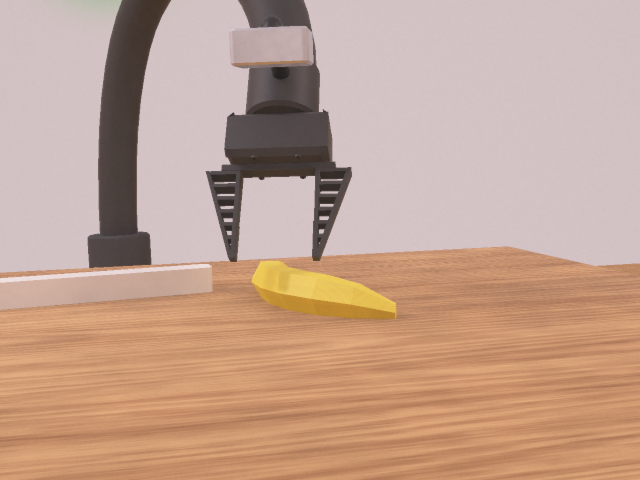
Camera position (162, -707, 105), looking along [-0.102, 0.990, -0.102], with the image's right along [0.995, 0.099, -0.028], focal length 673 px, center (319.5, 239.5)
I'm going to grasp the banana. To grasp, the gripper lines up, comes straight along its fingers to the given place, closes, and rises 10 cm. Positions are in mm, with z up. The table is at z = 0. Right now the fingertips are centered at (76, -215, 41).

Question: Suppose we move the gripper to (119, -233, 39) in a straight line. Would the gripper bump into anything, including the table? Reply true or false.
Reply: false
